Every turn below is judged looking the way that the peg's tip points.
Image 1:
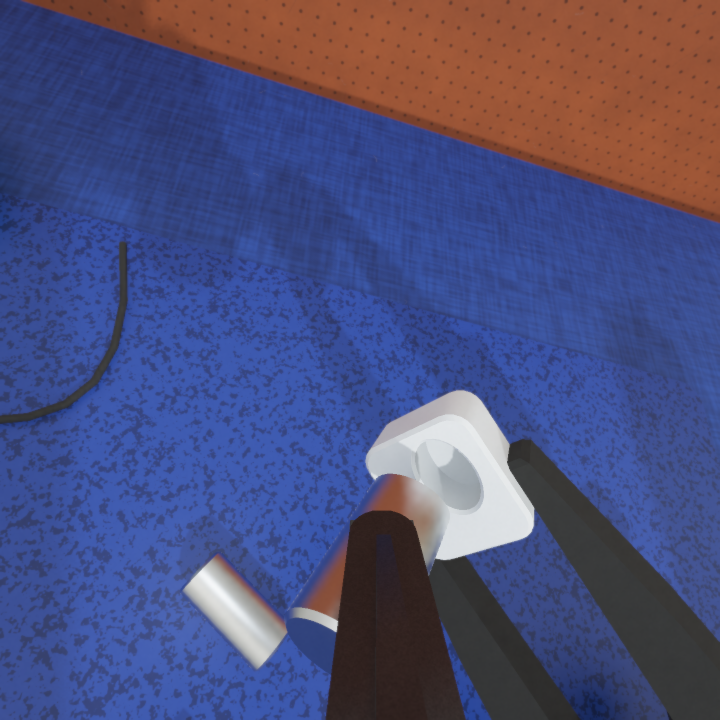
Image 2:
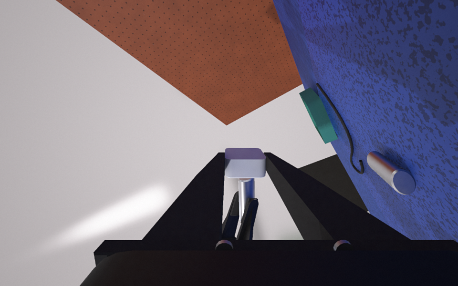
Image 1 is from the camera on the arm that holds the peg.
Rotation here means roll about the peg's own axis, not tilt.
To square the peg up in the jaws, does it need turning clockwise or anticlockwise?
anticlockwise
